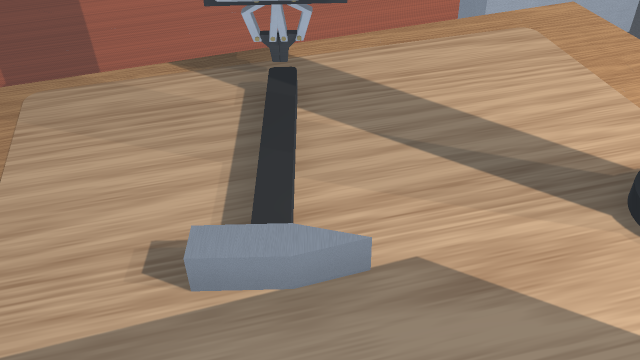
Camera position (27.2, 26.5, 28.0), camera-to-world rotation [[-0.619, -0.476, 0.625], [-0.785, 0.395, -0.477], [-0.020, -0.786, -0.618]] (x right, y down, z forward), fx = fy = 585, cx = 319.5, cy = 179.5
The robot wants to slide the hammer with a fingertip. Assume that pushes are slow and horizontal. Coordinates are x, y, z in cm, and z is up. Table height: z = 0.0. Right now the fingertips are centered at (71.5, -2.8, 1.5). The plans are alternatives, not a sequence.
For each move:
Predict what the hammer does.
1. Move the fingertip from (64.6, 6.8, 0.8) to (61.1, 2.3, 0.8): It slides, and turns clockwise by about 20° (seen from above).
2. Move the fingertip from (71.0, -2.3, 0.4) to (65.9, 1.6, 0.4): It slides along with almost no turn.
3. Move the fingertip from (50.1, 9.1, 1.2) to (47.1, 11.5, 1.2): It slides, and turns clockwise by about 30° (seen from above).
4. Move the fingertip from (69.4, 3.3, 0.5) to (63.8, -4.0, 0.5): It slides, and turns clockwise by about 20° (seen from above).
